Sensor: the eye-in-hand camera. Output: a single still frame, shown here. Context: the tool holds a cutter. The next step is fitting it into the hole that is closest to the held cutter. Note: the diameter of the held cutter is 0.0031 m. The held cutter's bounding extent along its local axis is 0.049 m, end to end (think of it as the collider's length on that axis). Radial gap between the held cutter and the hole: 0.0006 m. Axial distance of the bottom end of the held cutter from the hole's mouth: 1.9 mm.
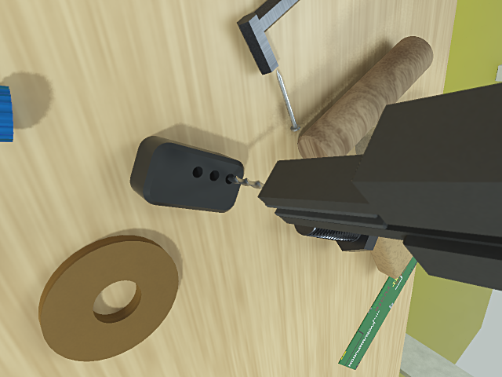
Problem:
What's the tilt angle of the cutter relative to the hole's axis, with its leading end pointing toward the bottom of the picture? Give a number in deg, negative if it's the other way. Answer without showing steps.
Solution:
7
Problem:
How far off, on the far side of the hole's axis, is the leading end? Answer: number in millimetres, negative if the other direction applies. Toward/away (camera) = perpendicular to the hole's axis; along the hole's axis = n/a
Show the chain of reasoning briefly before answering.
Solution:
Leading end at (231, 178), hole at (229, 178)
Gap along the axis ≈ 1.9 mm
Pushed straight in, it lands at (228, 177)
Its miss has a component of 2.0 px to the near side
Scale that way ≈ 1.96 px/mm
Offset = 2.0 / 1.96 = 1.0 mm
Answer: -1.0
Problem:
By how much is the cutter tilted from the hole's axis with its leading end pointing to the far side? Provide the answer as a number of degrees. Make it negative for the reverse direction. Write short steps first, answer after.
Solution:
Leading end at (231, 178)
20 mm back along its center line: (260, 185)
If it were straight, that would be at (264, 194)
The difference has a component of 7.4 px to the near side
At about 2.05 px/mm, that's 7.4 / 2.05 = 3.6 mm
Its rear end leans asin(3.6 / 20) = 10° that way, so its leading end points to the far side
Answer: 10
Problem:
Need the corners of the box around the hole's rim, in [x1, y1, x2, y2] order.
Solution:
[225, 173, 234, 184]
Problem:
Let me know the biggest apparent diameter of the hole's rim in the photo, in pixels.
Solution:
11 px
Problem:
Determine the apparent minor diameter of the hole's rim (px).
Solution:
8 px
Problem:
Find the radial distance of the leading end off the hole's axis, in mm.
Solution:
1.1 mm
